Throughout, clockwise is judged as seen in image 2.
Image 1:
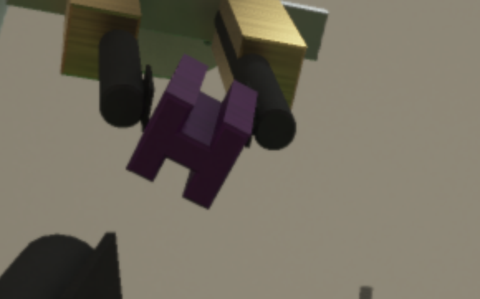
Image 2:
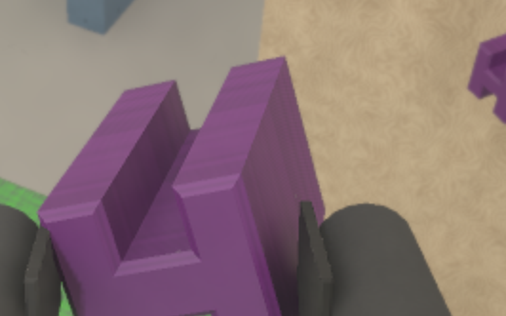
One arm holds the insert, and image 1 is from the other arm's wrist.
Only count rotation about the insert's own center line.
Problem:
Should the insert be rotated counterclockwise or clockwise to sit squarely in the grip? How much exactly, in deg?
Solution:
16.2° clockwise
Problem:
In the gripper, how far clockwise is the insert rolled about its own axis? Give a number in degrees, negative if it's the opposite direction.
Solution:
-16.2
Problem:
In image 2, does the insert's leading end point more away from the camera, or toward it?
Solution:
away
